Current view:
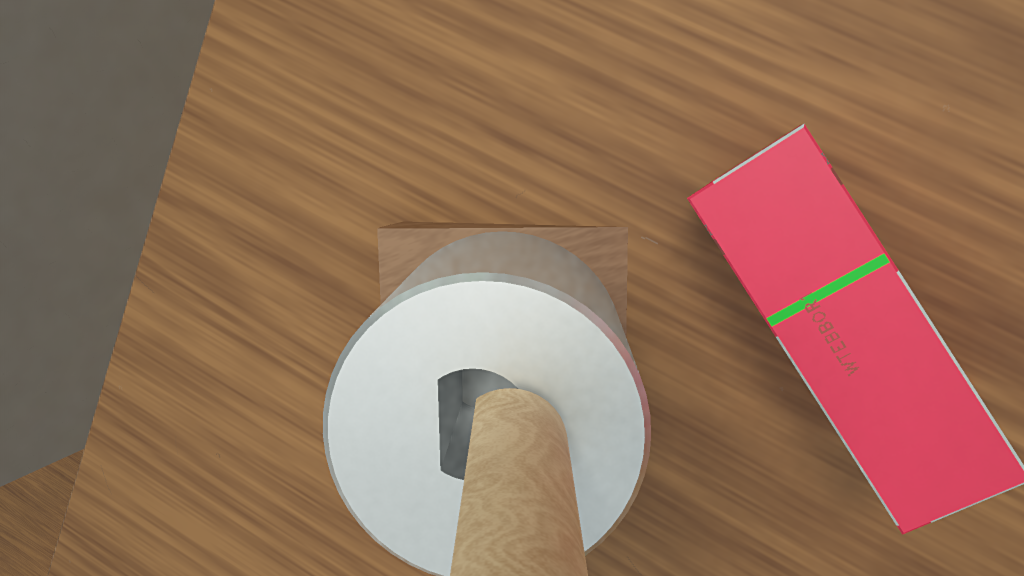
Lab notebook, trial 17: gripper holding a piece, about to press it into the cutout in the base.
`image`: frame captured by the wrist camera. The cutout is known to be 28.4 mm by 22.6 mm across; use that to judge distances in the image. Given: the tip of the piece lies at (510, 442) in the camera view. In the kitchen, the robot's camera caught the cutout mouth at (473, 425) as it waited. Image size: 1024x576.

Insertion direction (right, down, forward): [0.04, -0.20, 0.98]
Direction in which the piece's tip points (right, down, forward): [0.01, -0.21, 0.98]
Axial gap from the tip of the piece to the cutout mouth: 2 mm
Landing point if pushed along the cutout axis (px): (510, 440)
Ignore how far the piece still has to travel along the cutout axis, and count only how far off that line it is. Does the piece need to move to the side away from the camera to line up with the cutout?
No
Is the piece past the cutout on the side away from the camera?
Yes
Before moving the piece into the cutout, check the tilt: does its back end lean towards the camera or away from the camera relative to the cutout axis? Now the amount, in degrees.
1 deg away
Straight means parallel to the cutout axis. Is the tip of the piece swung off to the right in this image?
No.
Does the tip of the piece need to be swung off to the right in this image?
Yes.
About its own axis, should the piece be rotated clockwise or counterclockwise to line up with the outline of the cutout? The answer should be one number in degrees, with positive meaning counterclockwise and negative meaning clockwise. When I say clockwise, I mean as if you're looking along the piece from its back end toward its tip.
0
